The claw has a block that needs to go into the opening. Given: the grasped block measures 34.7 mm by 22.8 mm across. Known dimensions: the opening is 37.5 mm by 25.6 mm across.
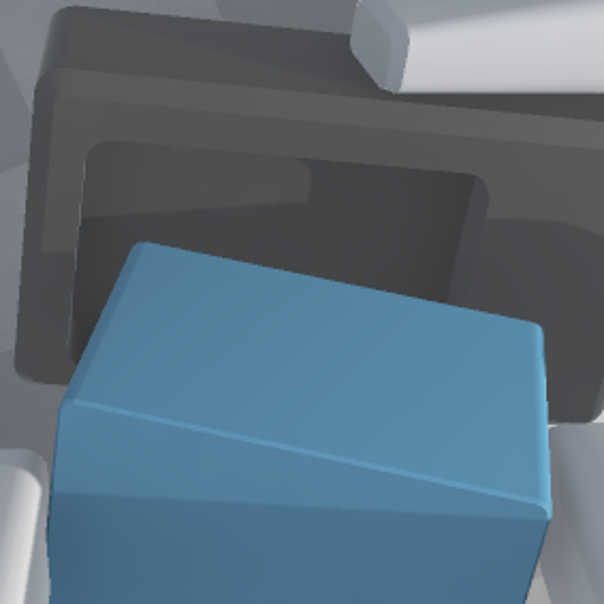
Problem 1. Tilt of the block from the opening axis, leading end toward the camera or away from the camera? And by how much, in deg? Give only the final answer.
away, 3 degrees
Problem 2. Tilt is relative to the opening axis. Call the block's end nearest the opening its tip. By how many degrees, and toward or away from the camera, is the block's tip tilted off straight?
3 degrees, away from the camera.
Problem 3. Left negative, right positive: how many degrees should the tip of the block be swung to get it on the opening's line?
-12°
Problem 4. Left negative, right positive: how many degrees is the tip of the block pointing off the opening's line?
12°
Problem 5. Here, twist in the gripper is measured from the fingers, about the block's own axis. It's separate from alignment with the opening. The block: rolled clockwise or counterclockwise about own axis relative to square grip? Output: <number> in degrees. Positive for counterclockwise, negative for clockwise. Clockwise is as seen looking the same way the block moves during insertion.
-9
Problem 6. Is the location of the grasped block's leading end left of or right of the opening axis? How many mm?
right, 2.5 mm
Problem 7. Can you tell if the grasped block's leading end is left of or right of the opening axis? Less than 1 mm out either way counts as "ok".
right
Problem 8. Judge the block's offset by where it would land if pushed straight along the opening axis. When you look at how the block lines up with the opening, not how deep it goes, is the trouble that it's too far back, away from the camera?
Yes
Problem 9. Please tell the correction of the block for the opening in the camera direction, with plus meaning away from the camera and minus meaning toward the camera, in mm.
-2.2 mm
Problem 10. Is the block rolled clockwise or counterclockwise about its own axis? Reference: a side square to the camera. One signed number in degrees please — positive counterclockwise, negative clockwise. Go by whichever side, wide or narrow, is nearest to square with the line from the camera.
0
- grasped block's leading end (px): (316, 390)
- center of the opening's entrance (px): (274, 274)
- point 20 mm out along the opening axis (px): (289, 413)
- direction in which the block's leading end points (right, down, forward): [0.15, -0.40, 0.90]
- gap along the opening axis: 14.8 mm
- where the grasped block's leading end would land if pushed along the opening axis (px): (302, 291)
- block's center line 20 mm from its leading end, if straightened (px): (339, 565)
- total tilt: 12 degrees
